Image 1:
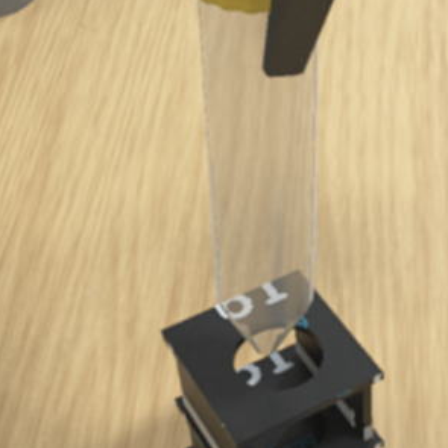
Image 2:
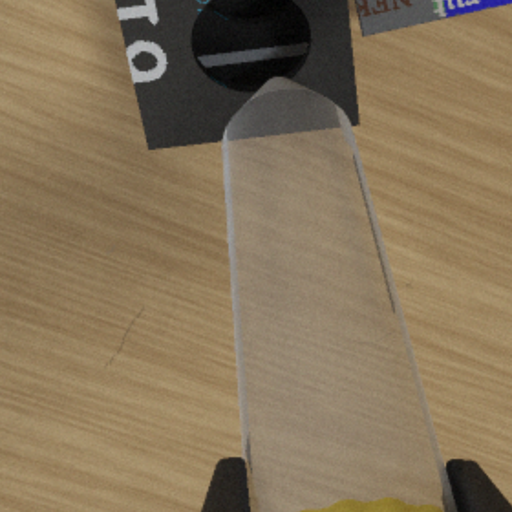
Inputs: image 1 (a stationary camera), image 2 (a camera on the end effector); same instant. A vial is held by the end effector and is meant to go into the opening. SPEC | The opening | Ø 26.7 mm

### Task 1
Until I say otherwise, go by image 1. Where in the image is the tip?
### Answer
(265, 346)
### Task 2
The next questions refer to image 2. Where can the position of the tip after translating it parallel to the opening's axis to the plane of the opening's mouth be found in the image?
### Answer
(276, 61)
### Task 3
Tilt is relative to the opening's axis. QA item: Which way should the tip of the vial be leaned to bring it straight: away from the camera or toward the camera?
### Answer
The tip should be leaned 3° toward the camera.
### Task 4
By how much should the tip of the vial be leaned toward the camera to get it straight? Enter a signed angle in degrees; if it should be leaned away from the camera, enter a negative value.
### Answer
3°
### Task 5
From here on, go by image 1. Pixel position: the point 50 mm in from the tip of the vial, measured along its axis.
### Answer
(263, 221)
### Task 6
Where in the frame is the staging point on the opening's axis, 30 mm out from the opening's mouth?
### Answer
(271, 285)
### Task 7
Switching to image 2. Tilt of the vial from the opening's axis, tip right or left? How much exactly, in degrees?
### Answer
Left, 3 degrees
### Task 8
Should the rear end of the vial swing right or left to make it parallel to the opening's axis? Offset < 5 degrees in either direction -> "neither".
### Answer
neither
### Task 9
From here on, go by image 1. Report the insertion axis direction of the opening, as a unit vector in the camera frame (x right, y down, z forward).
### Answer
[0.05, 0.71, 0.71]
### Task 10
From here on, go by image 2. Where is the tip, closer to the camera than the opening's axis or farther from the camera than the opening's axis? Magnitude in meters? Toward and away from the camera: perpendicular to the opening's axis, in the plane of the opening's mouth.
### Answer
Farther, 0.0055 m
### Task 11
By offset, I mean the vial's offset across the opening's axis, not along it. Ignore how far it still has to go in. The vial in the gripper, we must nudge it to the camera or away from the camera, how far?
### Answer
To the camera, 5.5 mm.
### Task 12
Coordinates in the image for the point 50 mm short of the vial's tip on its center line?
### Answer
(301, 226)
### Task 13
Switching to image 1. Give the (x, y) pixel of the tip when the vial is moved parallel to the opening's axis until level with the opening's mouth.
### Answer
(268, 374)
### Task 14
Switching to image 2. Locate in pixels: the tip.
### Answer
(278, 90)
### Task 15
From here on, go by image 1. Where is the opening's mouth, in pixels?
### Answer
(278, 355)
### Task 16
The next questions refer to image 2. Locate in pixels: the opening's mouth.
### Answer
(251, 41)
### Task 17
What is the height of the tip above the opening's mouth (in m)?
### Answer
0.0125 m
